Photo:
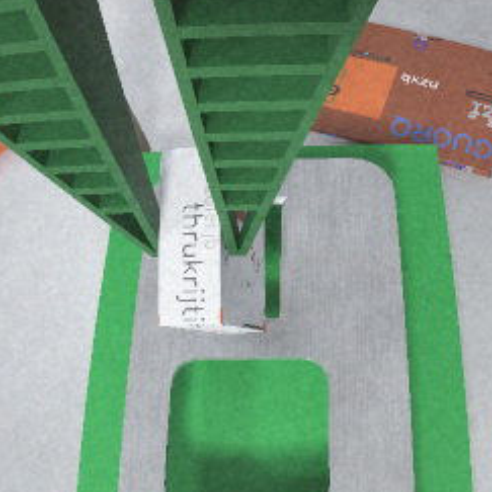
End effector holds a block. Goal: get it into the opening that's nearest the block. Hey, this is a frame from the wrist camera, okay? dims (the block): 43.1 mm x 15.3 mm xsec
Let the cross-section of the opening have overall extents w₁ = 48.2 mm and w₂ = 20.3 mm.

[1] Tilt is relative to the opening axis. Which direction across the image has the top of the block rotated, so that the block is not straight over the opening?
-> Left
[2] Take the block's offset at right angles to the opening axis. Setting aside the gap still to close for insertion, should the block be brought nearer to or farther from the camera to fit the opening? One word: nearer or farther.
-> farther
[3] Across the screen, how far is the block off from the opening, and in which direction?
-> 4.7 mm to the left
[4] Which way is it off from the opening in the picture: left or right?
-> Left
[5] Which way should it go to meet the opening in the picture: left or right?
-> Right
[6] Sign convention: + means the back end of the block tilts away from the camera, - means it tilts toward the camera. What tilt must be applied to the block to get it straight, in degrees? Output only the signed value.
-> +18.2
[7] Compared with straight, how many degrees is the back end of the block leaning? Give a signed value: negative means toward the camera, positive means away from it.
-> -18.2°
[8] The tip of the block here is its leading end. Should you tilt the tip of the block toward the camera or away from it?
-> toward
